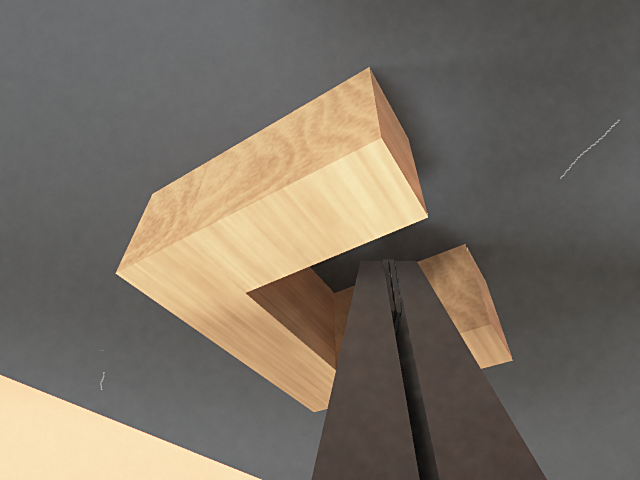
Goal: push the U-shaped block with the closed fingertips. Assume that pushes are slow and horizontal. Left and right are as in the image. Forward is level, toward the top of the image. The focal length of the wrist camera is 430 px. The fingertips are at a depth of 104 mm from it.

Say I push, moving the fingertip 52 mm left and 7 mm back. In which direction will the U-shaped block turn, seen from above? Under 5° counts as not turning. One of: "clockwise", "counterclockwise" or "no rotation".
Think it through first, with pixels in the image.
The push goes from (385, 276) to (179, 293).
In the image, it goes mostly left.
The center of mass is at (318, 285). Projected to the push's height, it's at (318, 303).
The push's line passes above the center of mass.
Pushing left, above the center of mass, turns it counterclockwise.
Answer: counterclockwise
